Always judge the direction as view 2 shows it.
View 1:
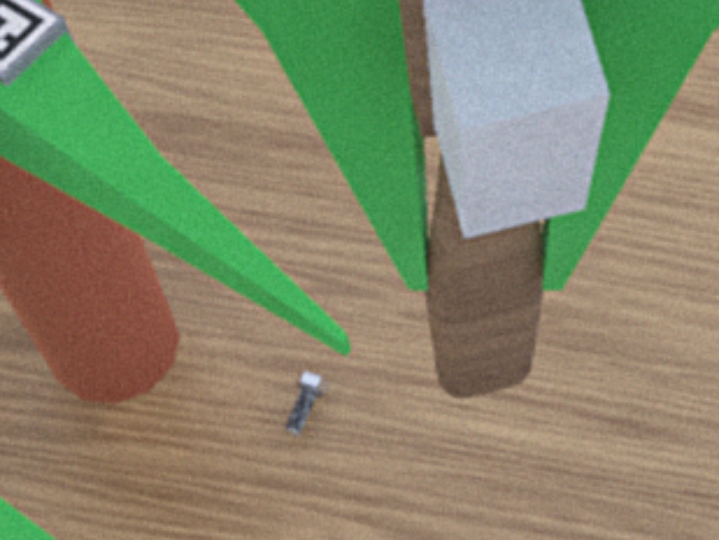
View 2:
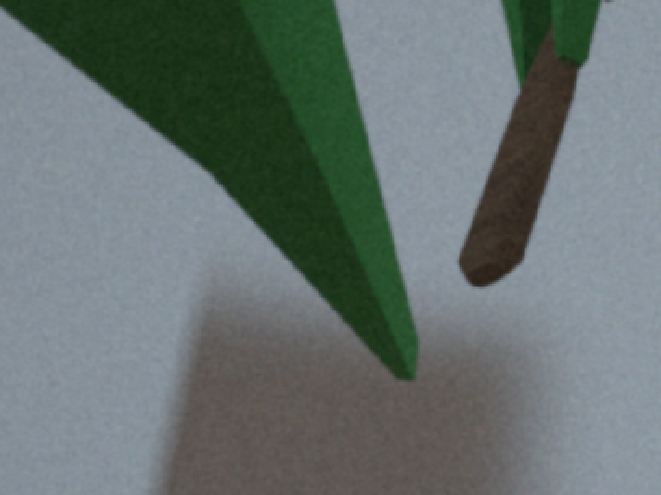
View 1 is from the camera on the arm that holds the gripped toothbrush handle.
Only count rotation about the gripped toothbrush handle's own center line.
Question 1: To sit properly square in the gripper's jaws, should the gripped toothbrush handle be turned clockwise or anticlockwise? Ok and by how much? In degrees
14.9° anticlockwise
